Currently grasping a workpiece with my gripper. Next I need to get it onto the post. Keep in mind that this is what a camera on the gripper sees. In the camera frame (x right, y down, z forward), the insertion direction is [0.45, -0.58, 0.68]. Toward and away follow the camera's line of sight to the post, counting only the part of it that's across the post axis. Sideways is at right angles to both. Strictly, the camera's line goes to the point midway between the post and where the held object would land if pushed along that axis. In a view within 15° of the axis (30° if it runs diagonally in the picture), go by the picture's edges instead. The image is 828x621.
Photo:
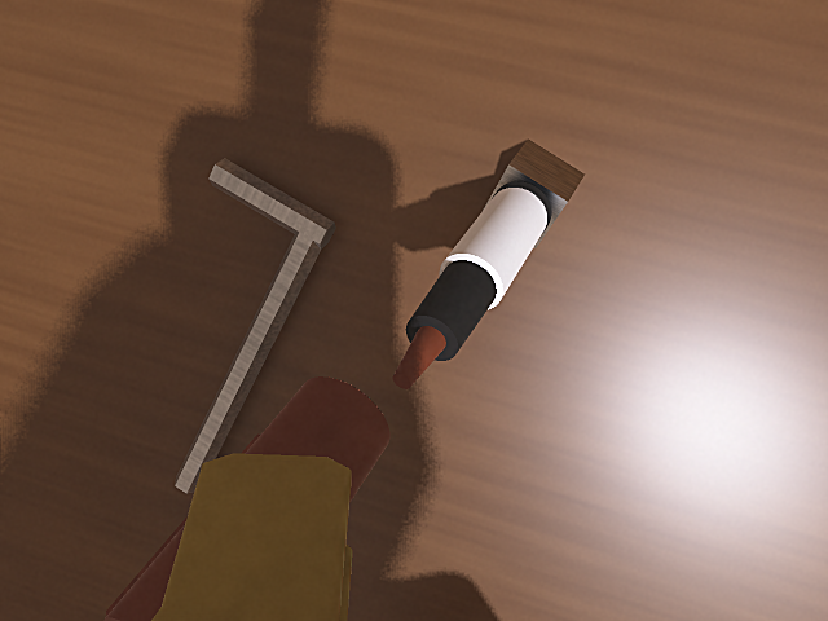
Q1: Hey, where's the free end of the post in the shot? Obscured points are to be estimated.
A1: (401, 381)

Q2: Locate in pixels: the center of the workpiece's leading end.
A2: (345, 414)

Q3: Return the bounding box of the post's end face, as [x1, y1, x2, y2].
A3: [392, 373, 411, 389]

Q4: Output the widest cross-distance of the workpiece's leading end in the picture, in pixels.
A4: 103 px

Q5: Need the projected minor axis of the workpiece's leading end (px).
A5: 55 px

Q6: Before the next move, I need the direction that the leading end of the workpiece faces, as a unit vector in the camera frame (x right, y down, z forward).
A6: [0.45, -0.58, 0.68]

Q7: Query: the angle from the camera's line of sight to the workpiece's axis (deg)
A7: 59°

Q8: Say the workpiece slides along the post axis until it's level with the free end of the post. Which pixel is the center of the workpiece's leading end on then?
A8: (378, 371)

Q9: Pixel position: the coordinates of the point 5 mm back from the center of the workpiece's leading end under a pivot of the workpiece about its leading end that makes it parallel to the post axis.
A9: (327, 439)

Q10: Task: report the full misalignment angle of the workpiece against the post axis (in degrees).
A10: 0°
